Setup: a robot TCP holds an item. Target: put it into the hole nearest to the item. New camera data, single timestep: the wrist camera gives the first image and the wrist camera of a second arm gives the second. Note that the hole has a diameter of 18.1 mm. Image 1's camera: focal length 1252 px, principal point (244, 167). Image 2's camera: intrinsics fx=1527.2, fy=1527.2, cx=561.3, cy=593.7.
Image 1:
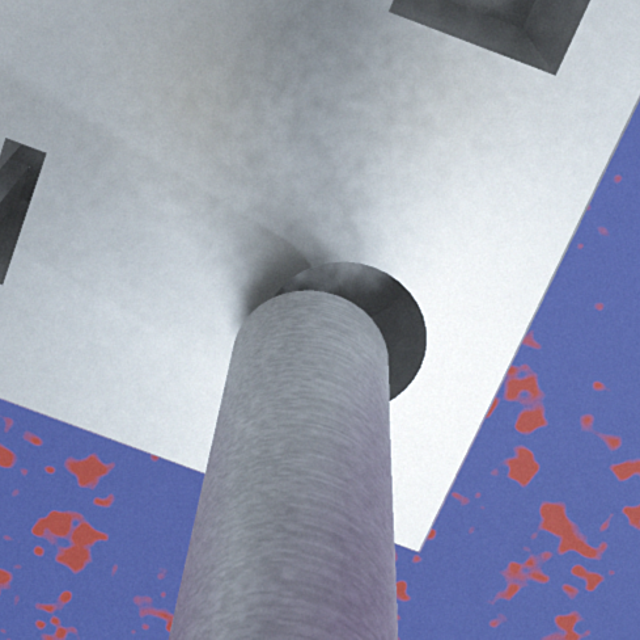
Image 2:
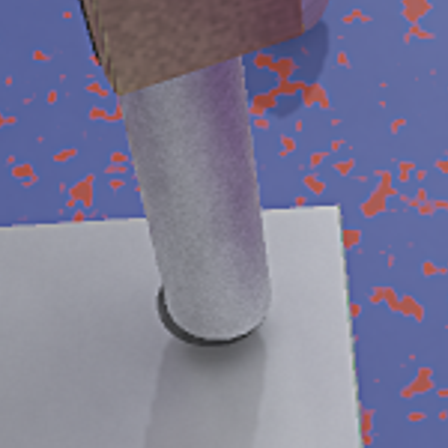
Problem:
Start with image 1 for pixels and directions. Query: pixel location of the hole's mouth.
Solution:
(343, 339)
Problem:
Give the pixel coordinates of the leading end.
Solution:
(310, 357)
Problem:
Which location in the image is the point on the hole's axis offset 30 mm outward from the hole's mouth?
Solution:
(343, 488)
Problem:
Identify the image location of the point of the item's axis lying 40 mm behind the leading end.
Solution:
(287, 601)
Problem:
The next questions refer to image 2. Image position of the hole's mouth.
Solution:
(213, 300)
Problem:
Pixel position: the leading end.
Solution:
(219, 300)
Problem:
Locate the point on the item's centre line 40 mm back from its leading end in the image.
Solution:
(188, 125)
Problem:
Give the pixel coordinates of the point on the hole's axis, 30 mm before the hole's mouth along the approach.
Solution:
(184, 176)
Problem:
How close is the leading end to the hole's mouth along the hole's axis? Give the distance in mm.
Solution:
4.2 mm
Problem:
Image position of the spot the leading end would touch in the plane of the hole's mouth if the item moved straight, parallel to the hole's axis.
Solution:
(223, 316)
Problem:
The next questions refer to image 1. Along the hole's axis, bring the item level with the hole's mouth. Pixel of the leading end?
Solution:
(311, 340)
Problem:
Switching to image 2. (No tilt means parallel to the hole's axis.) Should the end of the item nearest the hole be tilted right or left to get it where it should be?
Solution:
right
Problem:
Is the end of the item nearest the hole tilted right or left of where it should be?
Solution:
left
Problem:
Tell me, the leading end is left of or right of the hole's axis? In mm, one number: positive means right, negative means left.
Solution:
1.0
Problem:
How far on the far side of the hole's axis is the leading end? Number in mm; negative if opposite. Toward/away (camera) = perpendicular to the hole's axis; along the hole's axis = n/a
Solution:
-3.4
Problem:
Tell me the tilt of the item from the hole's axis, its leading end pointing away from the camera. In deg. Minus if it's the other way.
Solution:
1
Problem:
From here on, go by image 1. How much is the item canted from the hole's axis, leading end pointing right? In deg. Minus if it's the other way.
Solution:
1
